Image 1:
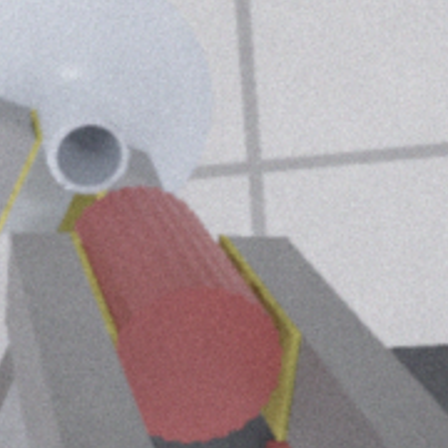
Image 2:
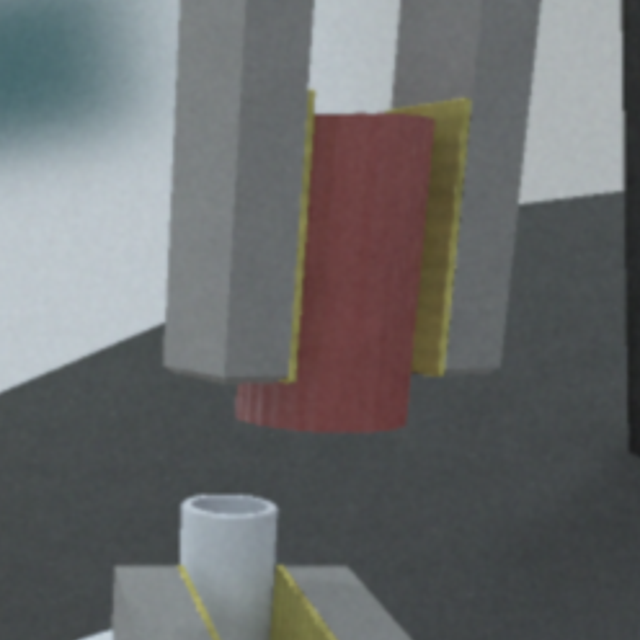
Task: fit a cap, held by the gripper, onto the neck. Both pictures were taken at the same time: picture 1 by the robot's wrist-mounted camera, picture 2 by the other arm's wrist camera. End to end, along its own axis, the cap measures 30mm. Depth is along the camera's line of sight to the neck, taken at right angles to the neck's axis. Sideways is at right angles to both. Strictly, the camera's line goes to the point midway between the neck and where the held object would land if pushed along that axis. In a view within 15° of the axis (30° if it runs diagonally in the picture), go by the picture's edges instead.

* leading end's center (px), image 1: [135, 250]
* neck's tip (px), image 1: [89, 156]
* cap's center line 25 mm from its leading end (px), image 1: [183, 343]
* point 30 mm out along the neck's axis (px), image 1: [128, 241]
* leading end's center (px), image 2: [319, 419]
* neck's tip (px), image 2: [229, 505]
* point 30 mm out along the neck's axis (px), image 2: [242, 234]
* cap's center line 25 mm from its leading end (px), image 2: [338, 173]
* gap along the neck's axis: 11 mm
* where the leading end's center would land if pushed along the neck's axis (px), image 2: [312, 519]
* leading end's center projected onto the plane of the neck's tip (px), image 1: [120, 219]
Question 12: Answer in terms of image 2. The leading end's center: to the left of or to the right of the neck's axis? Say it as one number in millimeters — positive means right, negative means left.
9
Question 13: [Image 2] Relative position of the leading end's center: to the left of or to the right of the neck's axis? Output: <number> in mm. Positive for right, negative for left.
9
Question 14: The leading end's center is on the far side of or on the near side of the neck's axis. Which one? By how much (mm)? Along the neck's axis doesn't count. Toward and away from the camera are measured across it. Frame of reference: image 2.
near side, 4 mm
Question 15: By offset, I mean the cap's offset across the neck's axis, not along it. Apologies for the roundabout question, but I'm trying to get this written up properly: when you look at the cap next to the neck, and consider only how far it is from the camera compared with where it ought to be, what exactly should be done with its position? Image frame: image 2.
Move it farther from the camera
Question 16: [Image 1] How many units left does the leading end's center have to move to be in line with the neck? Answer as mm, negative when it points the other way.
0
